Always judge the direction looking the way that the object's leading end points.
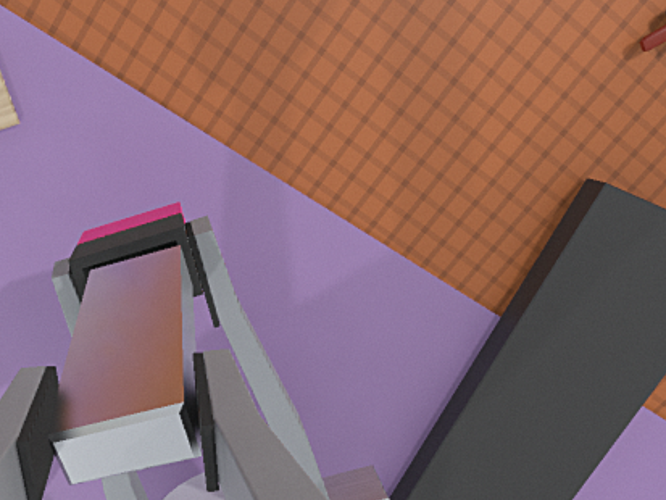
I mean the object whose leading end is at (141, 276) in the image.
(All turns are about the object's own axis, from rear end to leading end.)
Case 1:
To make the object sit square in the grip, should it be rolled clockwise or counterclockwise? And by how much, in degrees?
Clockwise, 11 degrees
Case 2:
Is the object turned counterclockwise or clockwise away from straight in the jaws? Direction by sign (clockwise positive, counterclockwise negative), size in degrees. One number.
-11
